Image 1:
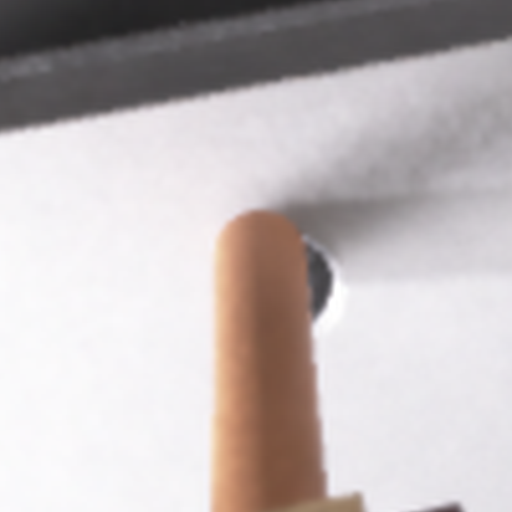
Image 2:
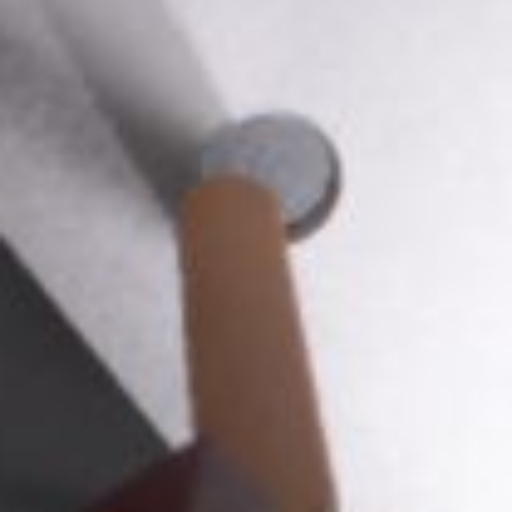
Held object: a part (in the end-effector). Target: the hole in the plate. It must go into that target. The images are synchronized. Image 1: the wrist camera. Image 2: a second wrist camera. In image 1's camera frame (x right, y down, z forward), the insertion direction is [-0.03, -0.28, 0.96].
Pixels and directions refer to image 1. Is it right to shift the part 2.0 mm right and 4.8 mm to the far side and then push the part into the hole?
Yes. It's already straight, so go ahead.
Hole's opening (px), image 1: (279, 292)
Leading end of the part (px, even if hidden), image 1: (259, 250)
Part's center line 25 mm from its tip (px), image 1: (263, 350)
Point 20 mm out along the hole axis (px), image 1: (284, 367)
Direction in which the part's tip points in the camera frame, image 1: [-0.04, -0.30, 0.95]
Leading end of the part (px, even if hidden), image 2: (228, 220)
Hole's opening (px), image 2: (267, 179)
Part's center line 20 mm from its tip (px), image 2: (241, 314)
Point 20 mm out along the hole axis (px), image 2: (278, 272)
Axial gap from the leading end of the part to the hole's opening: 0.3 mm
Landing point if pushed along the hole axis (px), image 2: (227, 219)
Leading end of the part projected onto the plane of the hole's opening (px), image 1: (259, 250)
